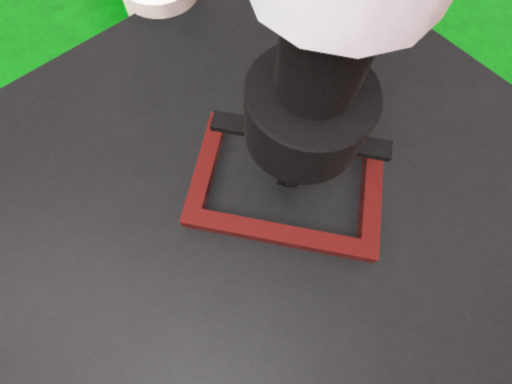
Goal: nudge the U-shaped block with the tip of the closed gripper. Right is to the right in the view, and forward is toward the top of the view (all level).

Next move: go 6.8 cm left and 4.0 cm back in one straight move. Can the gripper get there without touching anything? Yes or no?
No
